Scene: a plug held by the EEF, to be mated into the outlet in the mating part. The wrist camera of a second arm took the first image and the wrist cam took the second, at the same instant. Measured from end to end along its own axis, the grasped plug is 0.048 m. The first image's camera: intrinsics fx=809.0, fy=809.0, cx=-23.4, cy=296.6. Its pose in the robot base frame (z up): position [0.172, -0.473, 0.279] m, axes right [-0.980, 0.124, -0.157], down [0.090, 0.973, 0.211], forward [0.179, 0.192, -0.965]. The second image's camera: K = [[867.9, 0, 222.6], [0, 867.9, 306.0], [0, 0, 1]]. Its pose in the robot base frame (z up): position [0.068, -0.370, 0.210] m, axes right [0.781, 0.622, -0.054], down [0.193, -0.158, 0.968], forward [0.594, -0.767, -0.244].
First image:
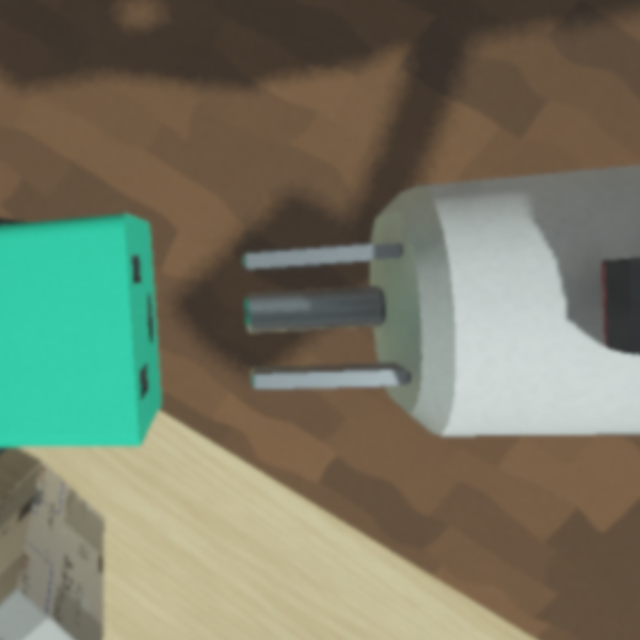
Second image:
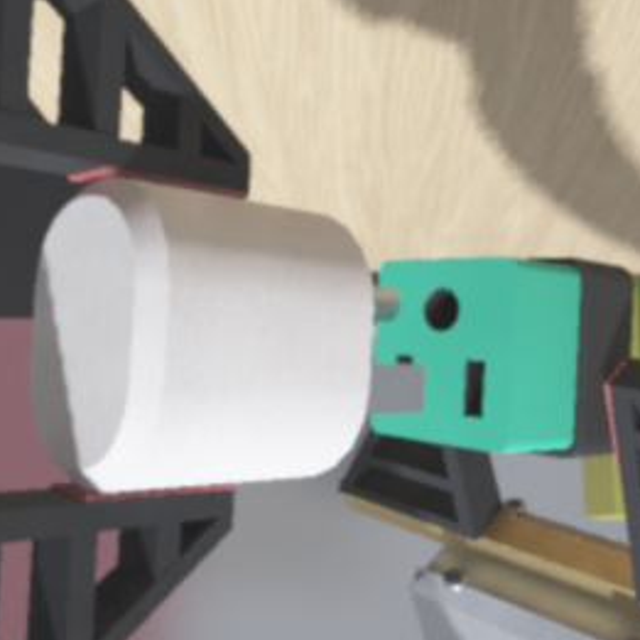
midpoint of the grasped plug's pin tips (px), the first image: [246, 316]
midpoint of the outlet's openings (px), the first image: [145, 321]
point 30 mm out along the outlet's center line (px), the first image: [427, 307]
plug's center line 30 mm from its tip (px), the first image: [551, 300]
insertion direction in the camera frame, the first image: [-0.95, 0.06, 0.31]
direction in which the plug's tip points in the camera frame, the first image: [-0.95, 0.06, 0.31]
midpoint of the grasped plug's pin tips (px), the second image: [387, 347]
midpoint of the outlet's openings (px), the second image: [439, 349]
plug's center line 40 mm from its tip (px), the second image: [144, 335]
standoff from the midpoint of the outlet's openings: 11 mm
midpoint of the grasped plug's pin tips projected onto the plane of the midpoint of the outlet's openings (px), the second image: [439, 350]
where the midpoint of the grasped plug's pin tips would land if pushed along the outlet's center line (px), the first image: [145, 321]
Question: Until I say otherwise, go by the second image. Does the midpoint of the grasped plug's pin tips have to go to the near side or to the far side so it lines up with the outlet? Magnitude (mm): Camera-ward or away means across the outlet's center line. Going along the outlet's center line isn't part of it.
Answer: 0 mm
